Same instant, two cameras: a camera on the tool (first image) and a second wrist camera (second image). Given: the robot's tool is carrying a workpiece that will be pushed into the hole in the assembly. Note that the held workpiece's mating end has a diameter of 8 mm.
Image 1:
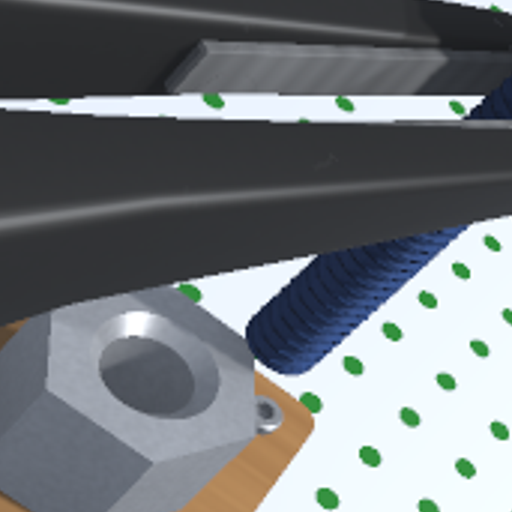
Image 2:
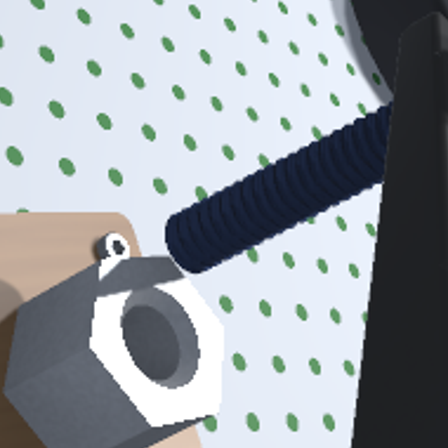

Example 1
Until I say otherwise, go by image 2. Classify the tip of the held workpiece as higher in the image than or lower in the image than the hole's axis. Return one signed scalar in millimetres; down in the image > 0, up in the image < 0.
-8.0
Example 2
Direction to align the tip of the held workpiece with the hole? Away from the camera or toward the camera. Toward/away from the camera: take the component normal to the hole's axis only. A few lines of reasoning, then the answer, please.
Image 2: tip at [185, 244], hole at [161, 336]
Image 1: tip at [280, 344], hole at [156, 365]
Let g be the gap along the axis, d the offset away from image 2's camera, and s the offset downward in image 2
s ≈ -8.0 mm
In image 2 it looks 7.0 mm out along the axis: 0.78 g + 0.62 d + 0.02 s = 7.0
In image 1 it looks 7.2 mm across the axis (right is positive): 0.96 d + 0.28 s = 7.2
Solving: g = 1.4 mm, d = 9.8 mm
So: toward
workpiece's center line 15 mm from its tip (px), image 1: [369, 261]
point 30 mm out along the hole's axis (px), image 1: [341, 174]
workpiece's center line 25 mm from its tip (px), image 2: [353, 158]
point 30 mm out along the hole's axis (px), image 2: [370, 226]
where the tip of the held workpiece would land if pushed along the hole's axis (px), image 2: [177, 249]
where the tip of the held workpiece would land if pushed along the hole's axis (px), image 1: [272, 352]
